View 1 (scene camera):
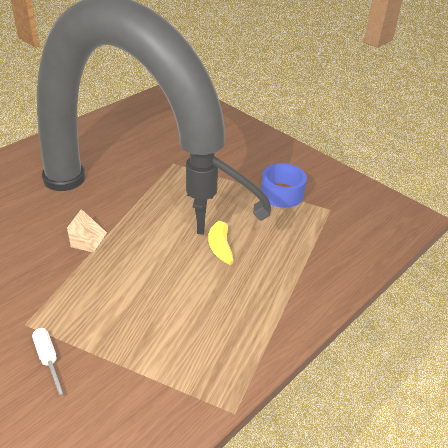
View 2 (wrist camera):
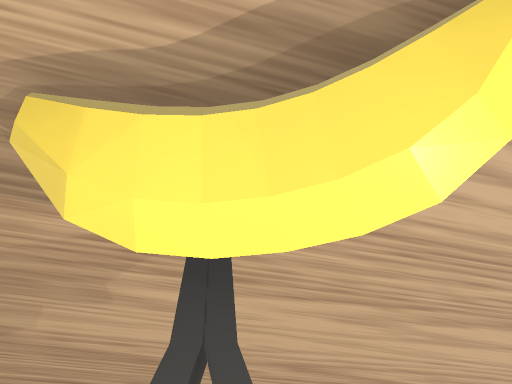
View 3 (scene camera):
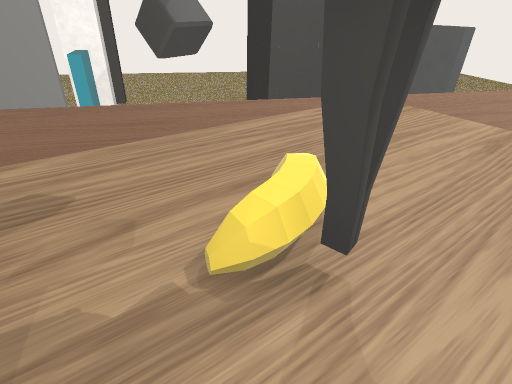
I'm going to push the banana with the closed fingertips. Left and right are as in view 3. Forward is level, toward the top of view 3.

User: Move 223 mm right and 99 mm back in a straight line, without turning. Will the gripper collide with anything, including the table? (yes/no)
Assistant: yes
